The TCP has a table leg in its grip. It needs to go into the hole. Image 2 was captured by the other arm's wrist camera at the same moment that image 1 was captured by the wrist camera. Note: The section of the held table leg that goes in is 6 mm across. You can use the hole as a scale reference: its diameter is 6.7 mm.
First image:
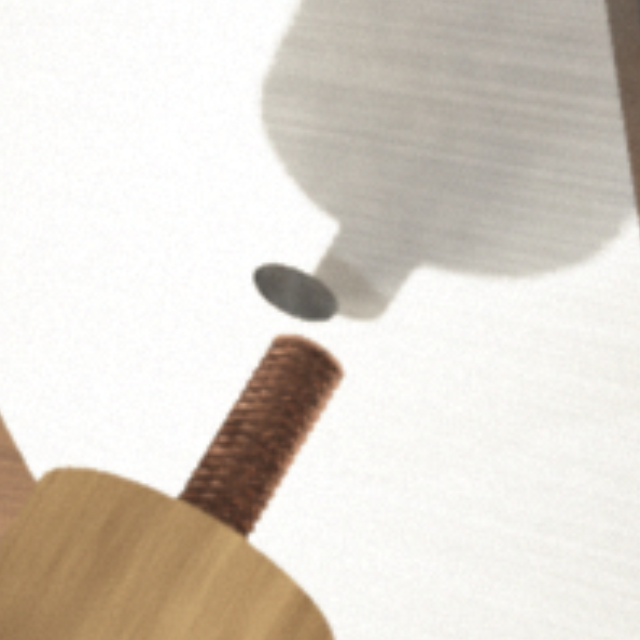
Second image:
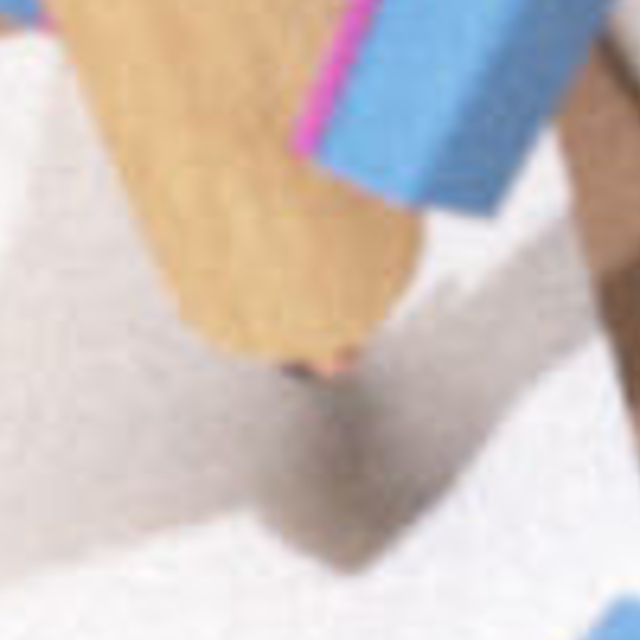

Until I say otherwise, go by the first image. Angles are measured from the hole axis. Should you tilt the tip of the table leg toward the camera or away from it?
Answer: away
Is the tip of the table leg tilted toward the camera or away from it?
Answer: toward
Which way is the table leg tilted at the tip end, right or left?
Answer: Right
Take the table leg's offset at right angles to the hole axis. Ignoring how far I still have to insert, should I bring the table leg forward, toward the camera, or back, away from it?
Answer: I should bring it forward.
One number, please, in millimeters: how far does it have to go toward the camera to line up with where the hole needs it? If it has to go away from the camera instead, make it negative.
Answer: +1.0 mm
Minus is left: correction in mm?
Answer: -3.0 mm
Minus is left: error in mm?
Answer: 3.0 mm
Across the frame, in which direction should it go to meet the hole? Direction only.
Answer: left
